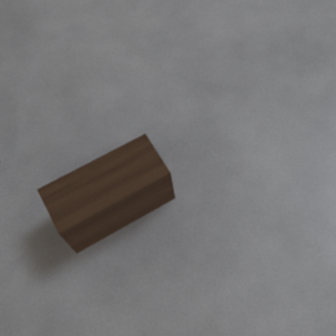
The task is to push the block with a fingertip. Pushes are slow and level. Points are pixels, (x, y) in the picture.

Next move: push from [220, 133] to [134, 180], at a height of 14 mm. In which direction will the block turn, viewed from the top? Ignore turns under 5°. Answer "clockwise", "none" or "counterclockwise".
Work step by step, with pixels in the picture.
In the picture, it goes mostly left.
The center of mass is at [110, 194].
The push's line passes through the center of mass.
Pushing left, through the center of mass, slides it with almost no turn.
Answer: none
